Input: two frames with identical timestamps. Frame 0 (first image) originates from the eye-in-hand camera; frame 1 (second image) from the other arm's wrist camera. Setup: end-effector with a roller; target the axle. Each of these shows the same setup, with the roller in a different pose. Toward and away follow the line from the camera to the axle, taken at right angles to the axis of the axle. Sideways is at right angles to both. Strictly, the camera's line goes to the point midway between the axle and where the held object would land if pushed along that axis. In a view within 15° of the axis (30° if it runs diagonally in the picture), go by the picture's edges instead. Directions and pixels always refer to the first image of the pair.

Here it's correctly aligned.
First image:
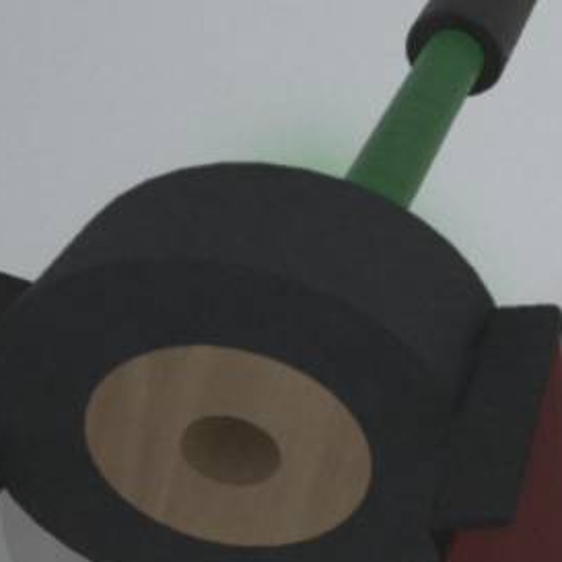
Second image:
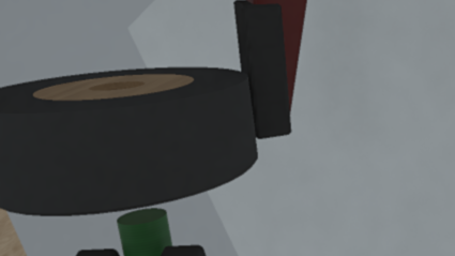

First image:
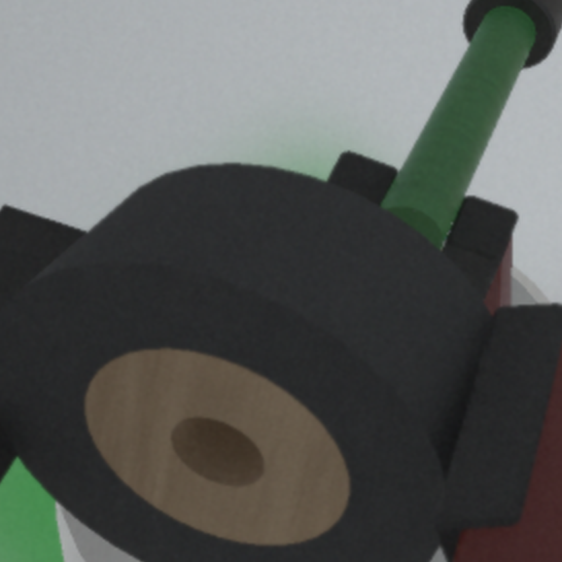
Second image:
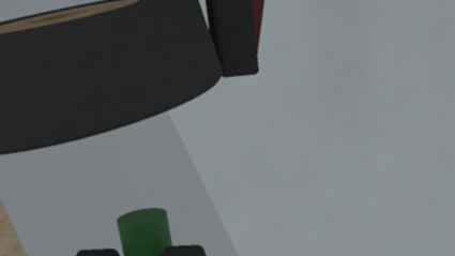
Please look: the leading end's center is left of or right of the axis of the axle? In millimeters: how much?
left, 4.3 mm
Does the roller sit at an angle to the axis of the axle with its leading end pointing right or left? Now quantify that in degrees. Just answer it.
right, 8°
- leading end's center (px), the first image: [309, 337]

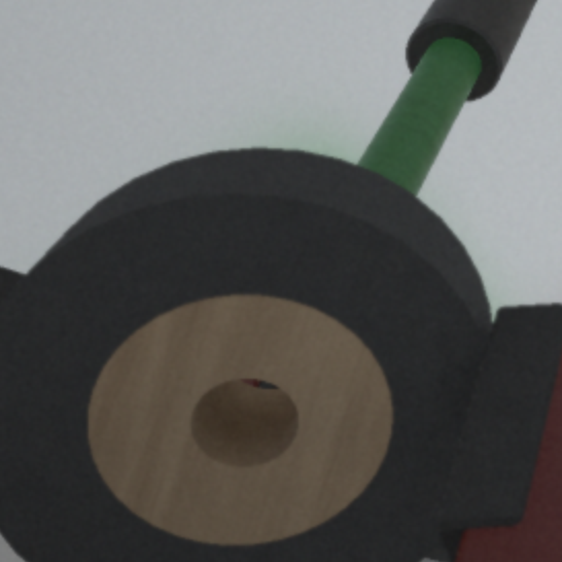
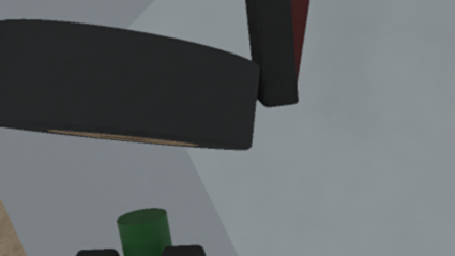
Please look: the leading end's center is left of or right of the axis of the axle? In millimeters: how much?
left, 1.8 mm
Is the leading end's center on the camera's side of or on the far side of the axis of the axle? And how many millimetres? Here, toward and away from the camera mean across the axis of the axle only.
camera's side, 2.4 mm
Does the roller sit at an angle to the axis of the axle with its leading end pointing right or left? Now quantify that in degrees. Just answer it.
left, 4°
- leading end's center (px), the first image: [272, 349]

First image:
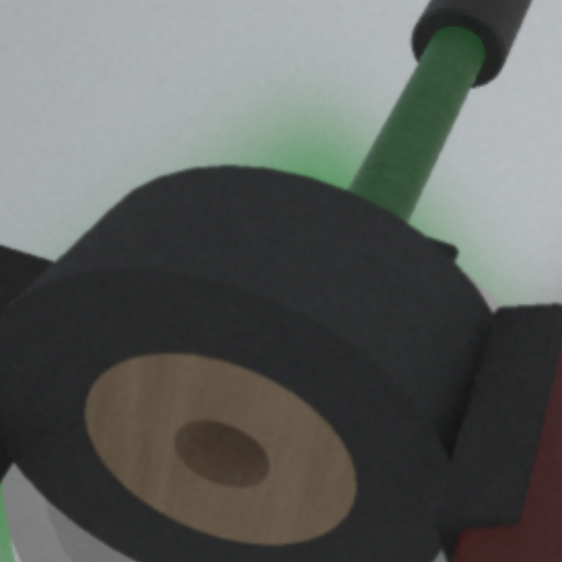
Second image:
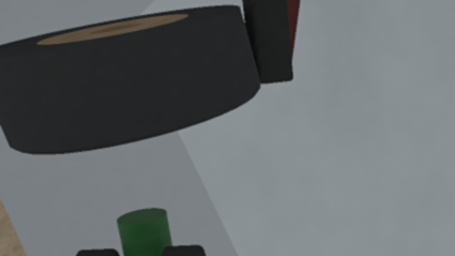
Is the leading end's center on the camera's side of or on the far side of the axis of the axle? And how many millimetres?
camera's side, 7.8 mm
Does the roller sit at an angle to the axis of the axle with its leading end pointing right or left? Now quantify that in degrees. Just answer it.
right, 6°
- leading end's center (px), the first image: [305, 336]

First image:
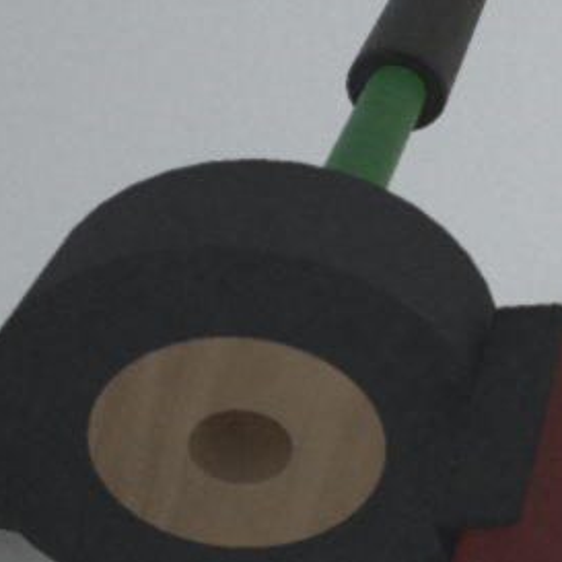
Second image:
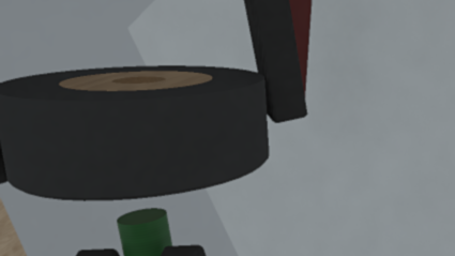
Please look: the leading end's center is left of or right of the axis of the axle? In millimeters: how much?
right, 0.4 mm
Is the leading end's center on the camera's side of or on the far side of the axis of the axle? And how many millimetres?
camera's side, 4.6 mm
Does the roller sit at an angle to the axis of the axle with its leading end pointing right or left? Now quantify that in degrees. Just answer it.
left, 2°
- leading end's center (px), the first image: [282, 340]

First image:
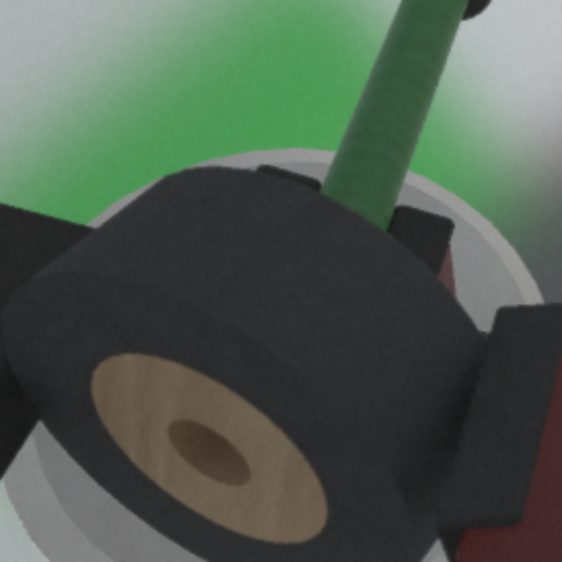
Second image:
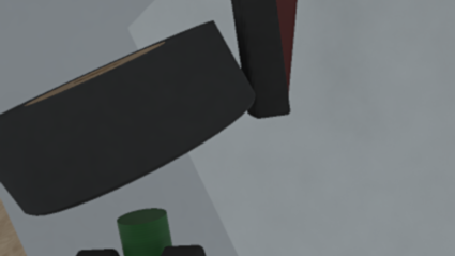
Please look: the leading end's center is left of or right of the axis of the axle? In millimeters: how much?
right, 1.8 mm
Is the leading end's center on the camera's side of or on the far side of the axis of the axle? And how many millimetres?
camera's side, 3.6 mm
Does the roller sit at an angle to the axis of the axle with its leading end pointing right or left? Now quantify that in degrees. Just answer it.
right, 21°
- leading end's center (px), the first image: [323, 335]
